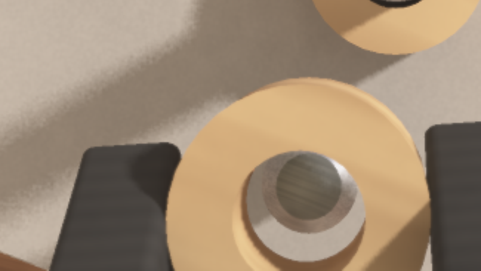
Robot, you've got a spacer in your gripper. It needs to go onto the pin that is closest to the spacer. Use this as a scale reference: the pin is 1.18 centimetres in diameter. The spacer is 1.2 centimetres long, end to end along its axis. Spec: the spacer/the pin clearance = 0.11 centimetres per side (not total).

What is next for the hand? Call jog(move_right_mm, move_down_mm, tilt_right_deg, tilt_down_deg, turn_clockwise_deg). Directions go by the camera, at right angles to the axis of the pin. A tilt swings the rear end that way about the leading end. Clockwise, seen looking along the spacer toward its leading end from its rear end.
jog(-0.3, -0.4, 0, 0, 0)
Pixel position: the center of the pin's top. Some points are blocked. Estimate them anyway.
[308, 186]
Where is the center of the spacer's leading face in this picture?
[307, 199]
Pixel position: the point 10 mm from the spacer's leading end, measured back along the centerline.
[300, 214]
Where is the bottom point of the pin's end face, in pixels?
[308, 220]
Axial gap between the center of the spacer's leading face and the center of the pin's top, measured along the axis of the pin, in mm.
Unclear from nearly end-on: probably 0 to 16 mm. A side view would settle it.
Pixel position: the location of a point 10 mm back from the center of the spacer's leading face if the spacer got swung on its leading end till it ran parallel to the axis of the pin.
[300, 214]
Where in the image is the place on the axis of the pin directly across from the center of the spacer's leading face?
[304, 195]
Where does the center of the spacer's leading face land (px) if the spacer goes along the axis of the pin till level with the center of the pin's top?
[311, 190]
